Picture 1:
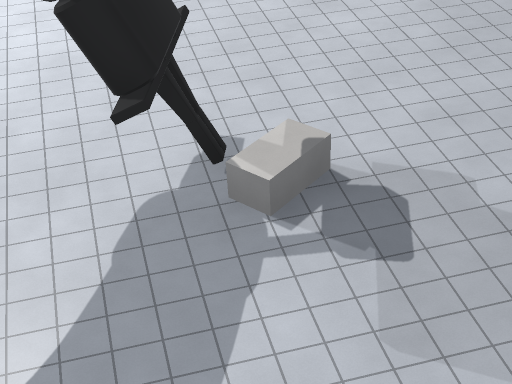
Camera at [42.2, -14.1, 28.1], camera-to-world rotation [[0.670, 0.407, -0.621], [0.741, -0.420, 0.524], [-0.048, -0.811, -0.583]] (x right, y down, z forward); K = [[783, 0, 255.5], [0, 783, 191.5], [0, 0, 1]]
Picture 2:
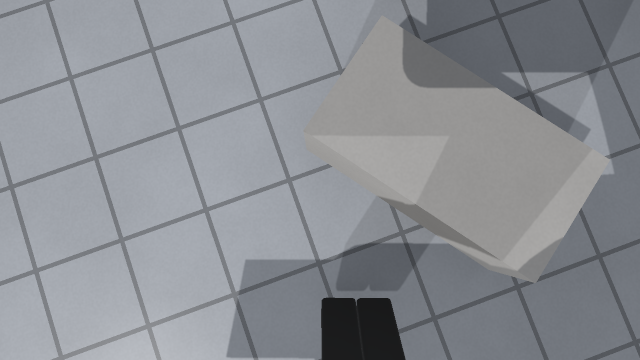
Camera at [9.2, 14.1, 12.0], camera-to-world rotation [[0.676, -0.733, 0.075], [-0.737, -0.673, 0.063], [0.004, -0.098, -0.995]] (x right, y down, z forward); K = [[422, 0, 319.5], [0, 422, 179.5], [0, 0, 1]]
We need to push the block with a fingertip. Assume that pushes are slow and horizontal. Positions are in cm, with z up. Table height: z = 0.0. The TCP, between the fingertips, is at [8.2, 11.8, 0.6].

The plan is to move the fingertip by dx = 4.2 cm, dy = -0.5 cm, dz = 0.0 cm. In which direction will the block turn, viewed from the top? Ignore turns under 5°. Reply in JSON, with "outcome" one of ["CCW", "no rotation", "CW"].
{"outcome": "CCW"}

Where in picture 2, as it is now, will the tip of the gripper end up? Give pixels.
[472, 205]
